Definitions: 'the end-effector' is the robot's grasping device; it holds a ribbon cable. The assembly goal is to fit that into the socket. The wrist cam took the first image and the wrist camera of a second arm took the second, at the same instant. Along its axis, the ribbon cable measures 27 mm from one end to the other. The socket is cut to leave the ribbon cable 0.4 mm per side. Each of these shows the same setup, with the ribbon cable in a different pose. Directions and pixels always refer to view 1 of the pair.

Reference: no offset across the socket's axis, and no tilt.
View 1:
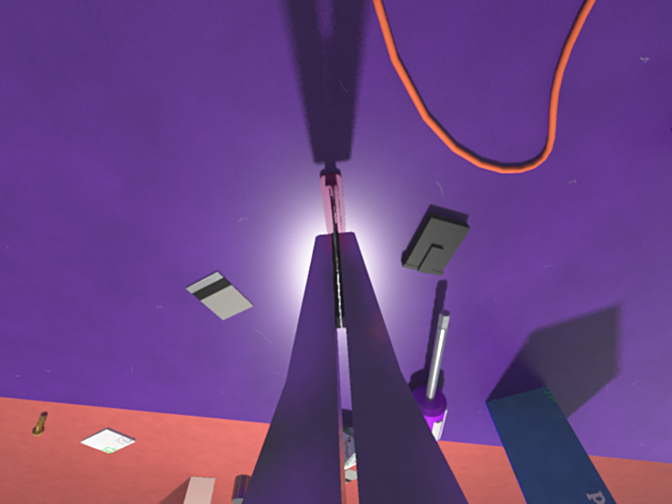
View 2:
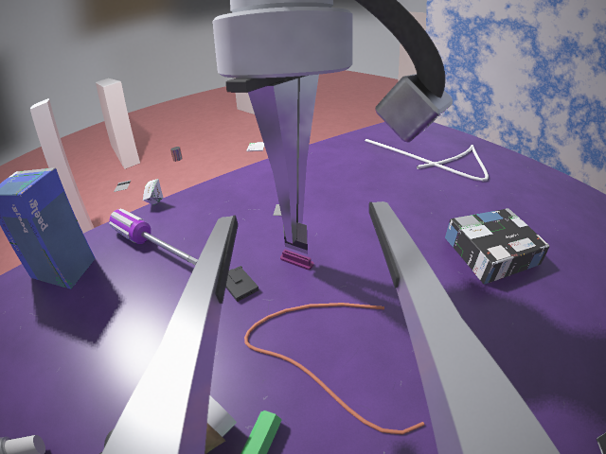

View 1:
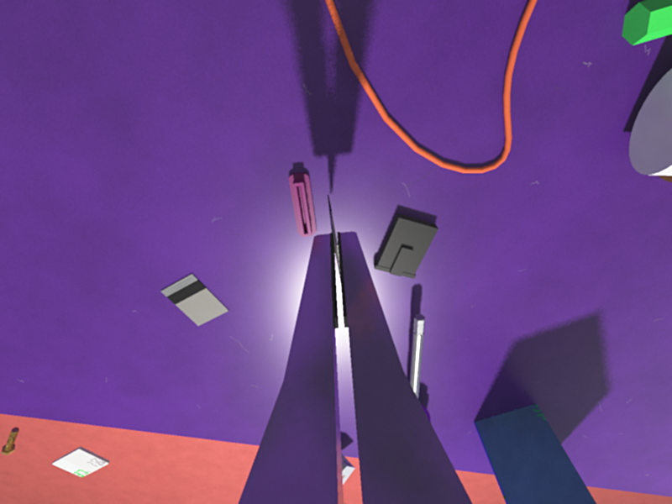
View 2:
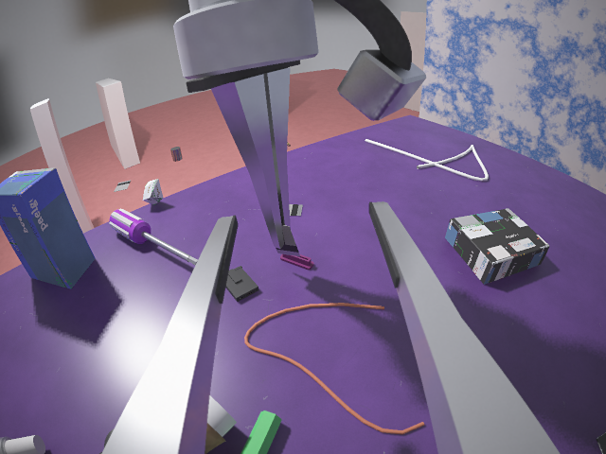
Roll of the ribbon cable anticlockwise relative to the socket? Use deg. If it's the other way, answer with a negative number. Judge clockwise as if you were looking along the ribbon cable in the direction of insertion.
0.0

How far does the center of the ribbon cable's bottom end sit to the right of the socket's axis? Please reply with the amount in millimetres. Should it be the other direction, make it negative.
11.3

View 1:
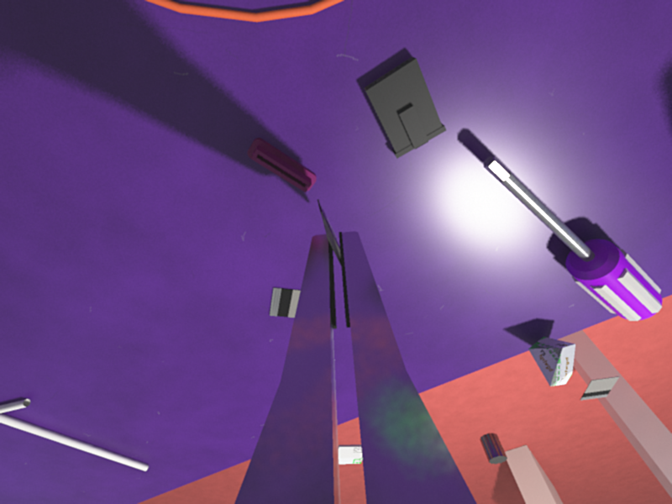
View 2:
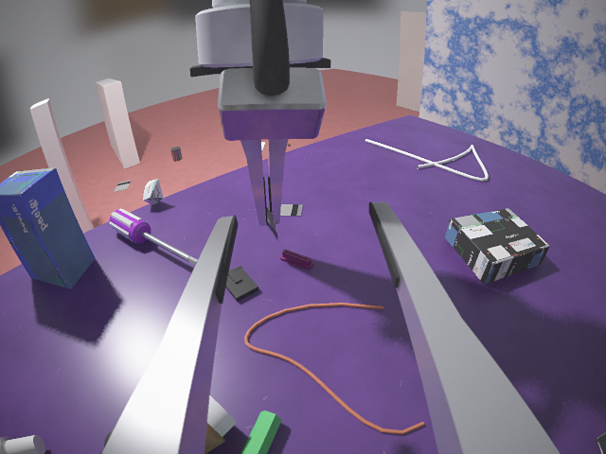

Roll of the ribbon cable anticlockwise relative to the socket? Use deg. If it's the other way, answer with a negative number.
-32.4

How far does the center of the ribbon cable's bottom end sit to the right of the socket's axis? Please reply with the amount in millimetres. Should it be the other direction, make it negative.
17.7

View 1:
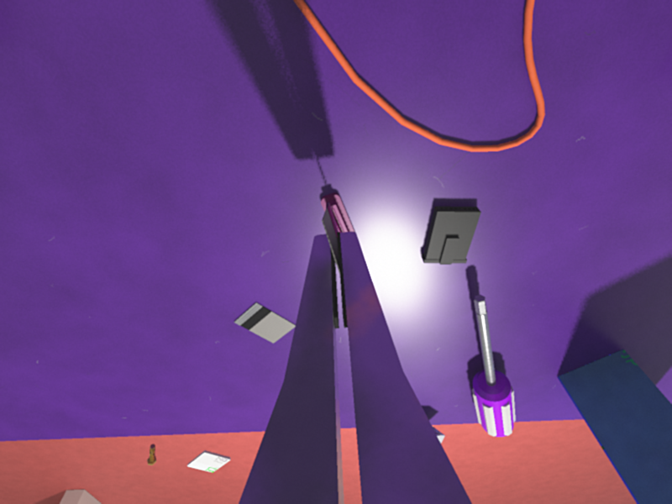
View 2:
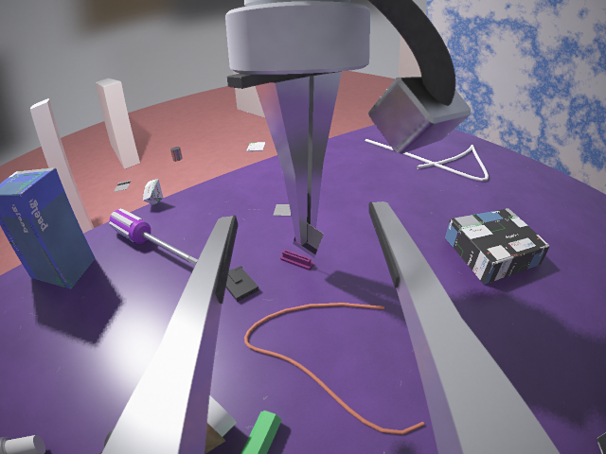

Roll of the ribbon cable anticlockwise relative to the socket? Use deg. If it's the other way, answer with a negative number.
-3.7

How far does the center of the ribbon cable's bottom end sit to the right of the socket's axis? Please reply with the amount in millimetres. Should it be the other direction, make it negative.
-1.9

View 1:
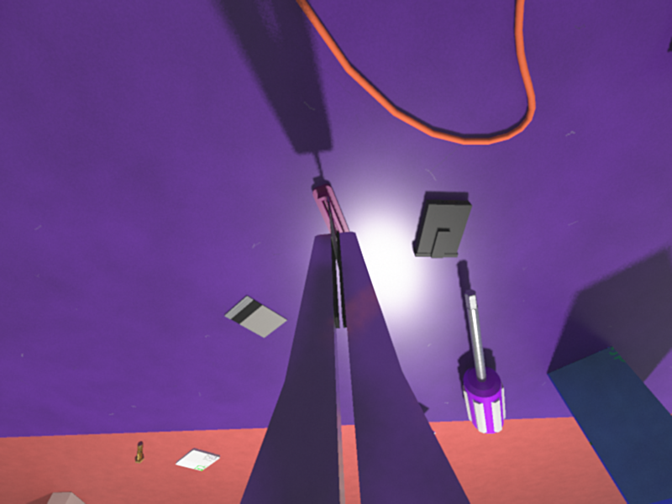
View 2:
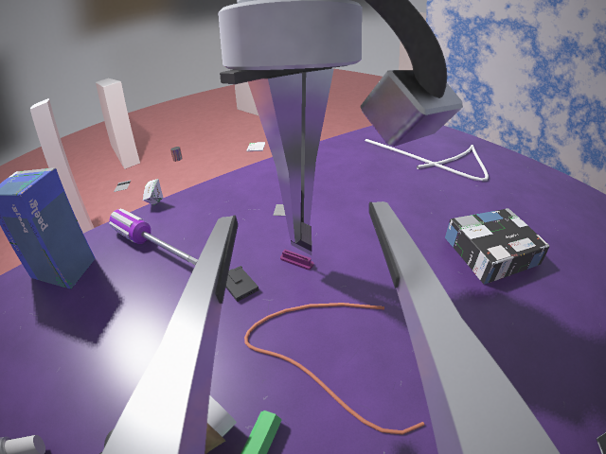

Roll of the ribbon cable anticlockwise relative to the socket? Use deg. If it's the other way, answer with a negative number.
-9.7
